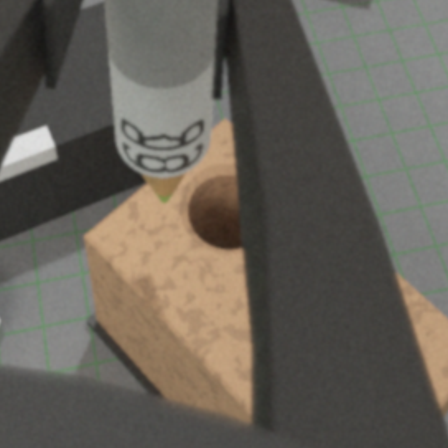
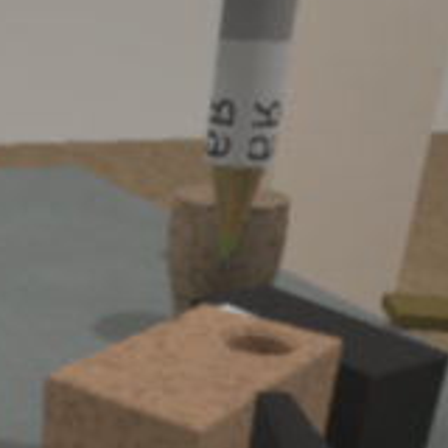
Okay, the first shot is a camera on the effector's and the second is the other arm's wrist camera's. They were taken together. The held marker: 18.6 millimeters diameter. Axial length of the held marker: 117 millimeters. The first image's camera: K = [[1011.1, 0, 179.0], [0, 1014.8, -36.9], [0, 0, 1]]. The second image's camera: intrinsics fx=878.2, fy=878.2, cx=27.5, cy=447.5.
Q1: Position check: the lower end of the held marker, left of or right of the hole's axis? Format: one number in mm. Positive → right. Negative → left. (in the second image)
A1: -13

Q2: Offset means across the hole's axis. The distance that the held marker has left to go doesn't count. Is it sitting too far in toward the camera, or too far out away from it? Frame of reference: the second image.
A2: Too far out away from it

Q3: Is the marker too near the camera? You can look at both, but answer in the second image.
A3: No
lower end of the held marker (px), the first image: (164, 199)
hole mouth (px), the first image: (228, 207)
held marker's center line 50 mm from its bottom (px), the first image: (162, 68)
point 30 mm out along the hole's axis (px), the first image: (234, 142)
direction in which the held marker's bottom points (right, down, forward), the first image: [0.00, 0.64, 0.77]
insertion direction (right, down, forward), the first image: [0.00, 0.64, 0.77]
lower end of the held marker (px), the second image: (225, 257)
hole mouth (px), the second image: (260, 340)
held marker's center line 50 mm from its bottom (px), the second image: (250, 70)
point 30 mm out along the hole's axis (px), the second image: (276, 236)
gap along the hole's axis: 20 mm
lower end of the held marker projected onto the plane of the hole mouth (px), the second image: (217, 323)
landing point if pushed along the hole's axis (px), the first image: (165, 240)

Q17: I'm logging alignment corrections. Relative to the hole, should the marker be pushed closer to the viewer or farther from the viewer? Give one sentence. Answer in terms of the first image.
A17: It should be pushed farther from the viewer.
